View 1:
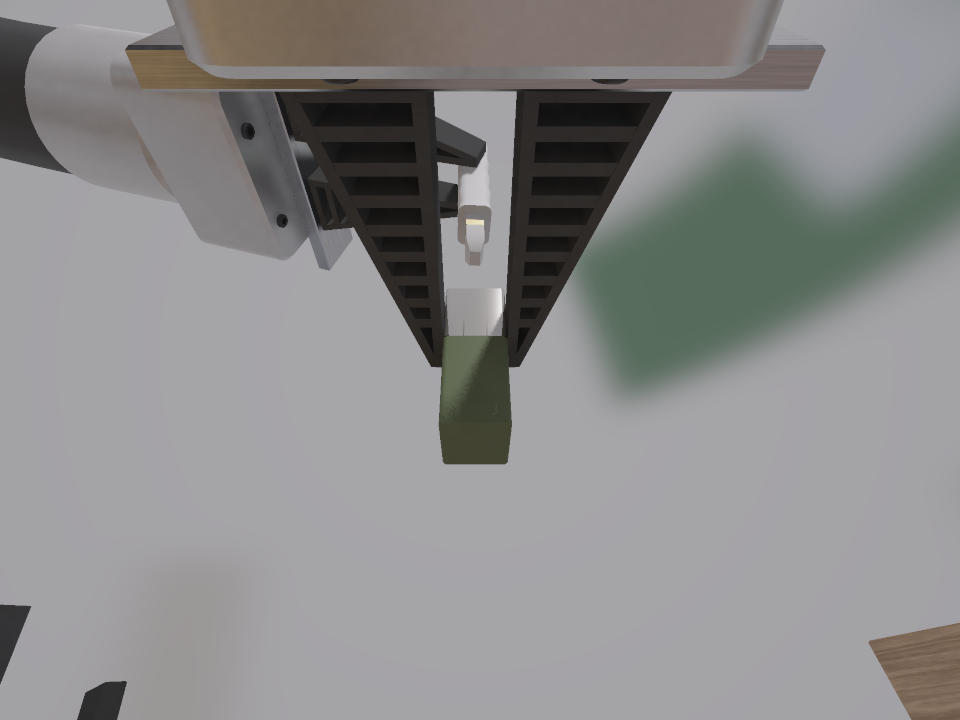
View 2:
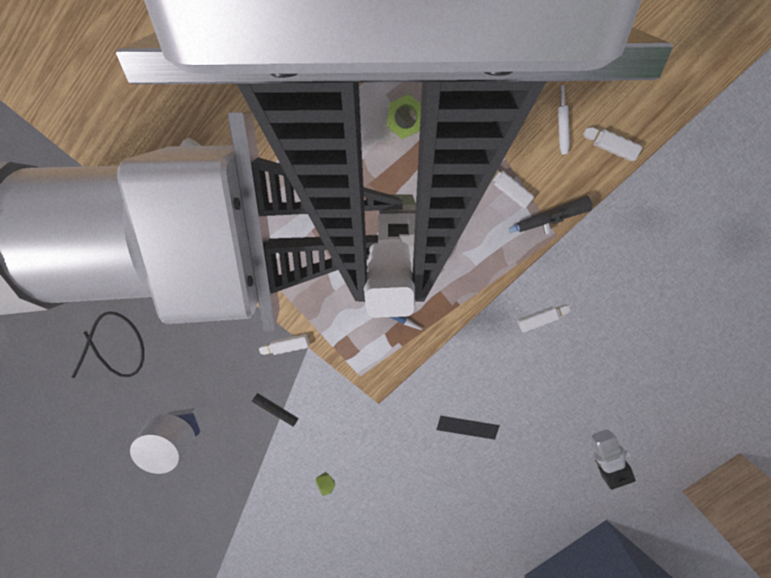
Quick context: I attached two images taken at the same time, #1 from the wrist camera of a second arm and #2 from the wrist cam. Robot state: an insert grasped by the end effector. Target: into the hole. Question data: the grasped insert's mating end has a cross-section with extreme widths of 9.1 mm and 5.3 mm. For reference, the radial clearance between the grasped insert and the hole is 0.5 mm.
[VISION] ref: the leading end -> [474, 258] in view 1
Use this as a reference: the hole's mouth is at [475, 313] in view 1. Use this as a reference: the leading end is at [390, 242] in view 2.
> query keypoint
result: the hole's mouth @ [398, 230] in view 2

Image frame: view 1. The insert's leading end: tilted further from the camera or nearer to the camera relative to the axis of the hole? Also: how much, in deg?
further, 1.4°
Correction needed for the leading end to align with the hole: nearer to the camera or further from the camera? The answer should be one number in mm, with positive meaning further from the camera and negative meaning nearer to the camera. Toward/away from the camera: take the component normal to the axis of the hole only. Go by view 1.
4.6
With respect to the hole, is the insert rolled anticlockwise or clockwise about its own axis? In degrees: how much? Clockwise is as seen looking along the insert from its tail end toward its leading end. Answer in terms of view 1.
anticlockwise, 3.1°
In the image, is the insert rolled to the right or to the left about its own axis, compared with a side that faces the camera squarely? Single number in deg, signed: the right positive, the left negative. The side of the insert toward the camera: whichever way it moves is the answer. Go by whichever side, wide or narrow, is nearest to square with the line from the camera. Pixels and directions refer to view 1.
4.2
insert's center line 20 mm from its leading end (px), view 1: [473, 216]
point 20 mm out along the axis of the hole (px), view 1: [475, 266]
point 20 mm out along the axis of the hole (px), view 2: [401, 244]
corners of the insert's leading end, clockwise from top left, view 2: [383, 239], [396, 239], [396, 246], [383, 246]
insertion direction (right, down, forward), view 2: [0.00, -0.43, 0.90]
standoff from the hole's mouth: 17.9 mm
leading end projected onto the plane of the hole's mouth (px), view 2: [389, 229]
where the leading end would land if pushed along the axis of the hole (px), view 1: [474, 302]
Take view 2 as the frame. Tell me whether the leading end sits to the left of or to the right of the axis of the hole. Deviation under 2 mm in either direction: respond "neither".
left
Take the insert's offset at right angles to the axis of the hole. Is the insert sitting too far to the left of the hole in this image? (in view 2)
Yes
